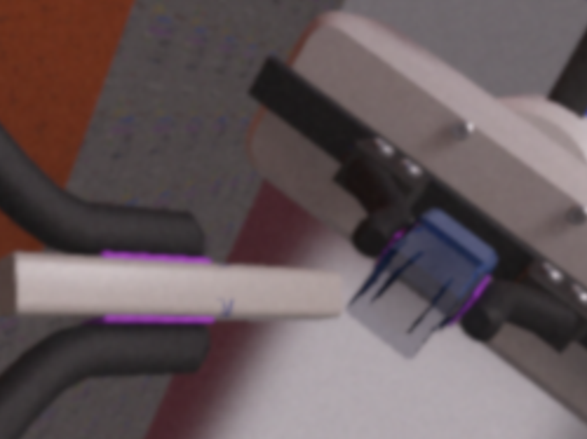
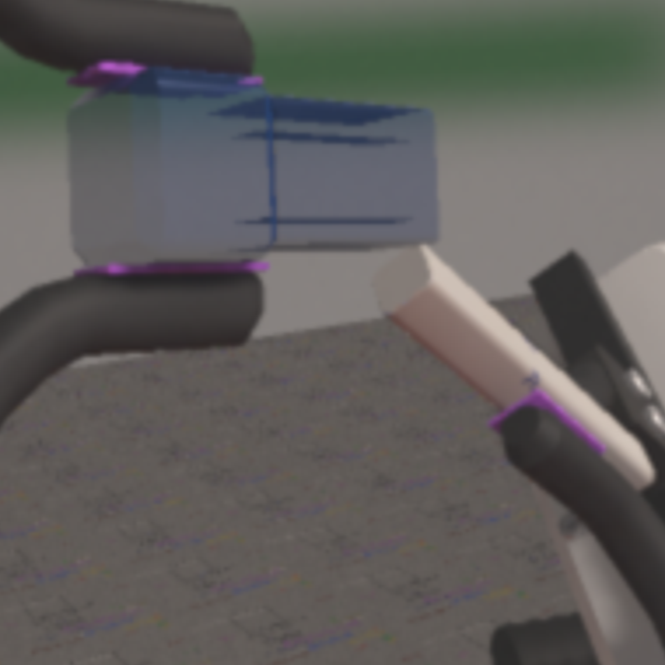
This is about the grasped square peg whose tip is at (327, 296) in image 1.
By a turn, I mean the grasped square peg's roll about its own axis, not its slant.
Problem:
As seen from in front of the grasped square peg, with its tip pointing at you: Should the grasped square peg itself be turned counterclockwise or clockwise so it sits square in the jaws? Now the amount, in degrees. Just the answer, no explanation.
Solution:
0 deg

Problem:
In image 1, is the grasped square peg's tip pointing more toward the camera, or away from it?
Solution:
away

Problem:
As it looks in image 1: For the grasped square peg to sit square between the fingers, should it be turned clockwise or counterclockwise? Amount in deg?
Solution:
0 deg
